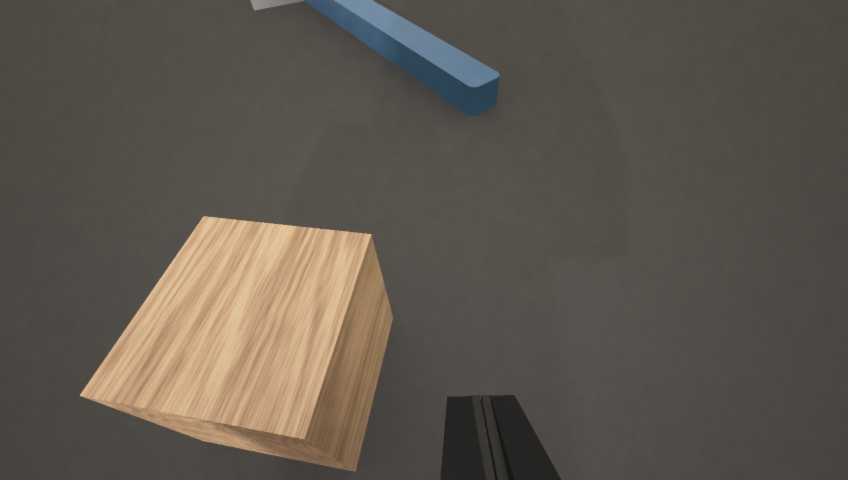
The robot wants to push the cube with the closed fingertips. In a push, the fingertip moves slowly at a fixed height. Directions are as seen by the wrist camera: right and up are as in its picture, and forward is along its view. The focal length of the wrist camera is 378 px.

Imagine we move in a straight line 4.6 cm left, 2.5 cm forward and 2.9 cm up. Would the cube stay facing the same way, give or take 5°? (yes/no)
no
